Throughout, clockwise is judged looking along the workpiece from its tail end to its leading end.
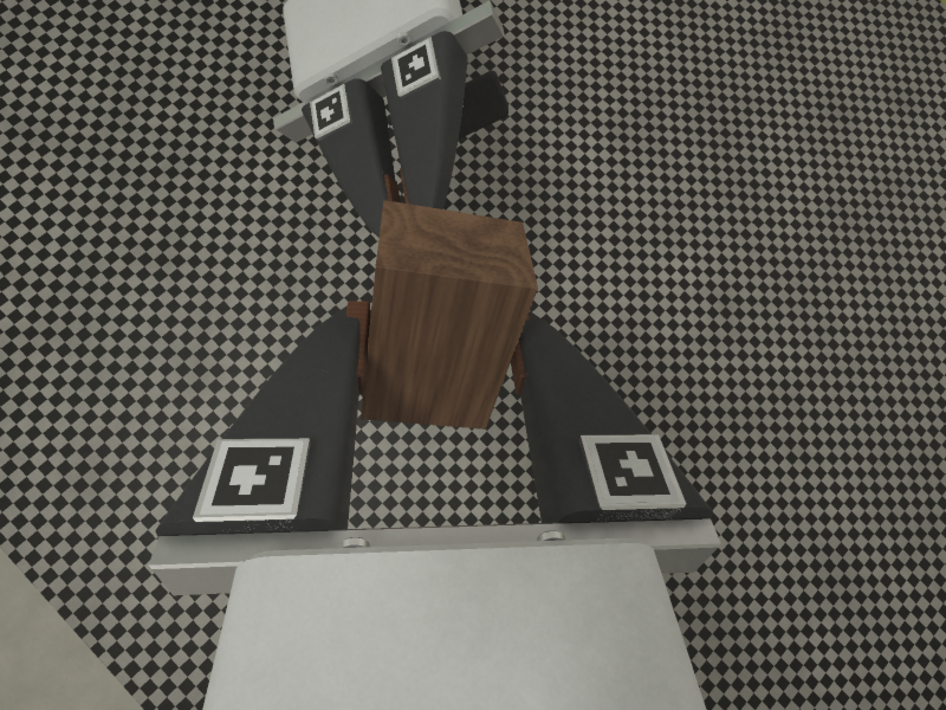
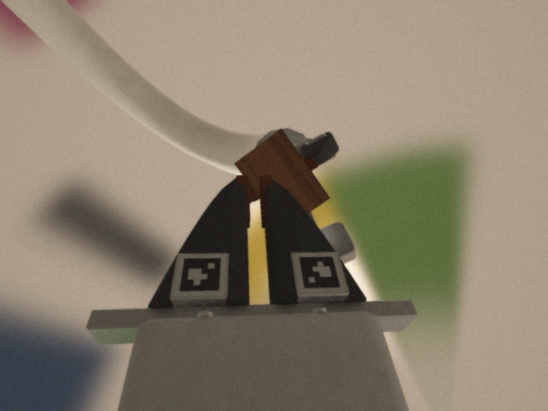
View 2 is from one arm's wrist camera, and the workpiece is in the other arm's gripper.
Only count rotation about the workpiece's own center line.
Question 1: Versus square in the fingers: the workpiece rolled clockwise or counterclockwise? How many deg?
7° clockwise
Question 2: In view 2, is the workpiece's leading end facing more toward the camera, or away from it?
toward
